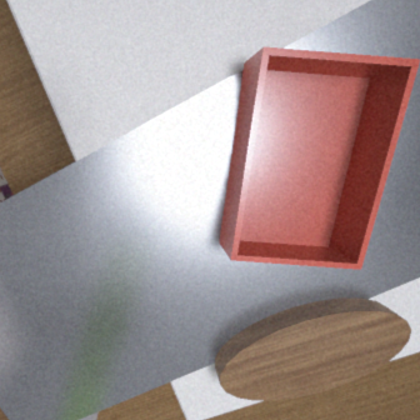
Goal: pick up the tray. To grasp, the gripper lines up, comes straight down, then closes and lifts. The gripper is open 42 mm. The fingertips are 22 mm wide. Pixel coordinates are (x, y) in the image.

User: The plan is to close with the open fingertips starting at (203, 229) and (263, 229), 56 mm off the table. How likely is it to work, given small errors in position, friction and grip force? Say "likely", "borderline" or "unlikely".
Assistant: borderline
